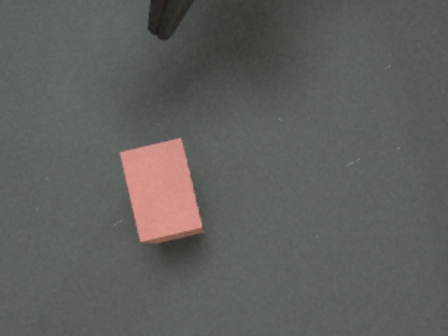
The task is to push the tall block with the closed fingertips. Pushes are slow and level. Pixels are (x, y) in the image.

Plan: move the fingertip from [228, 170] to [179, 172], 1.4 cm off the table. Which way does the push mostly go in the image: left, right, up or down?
left

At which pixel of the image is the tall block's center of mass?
[167, 197]

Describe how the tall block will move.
It slides, and turns counterclockwise by about 20° (seen from above).
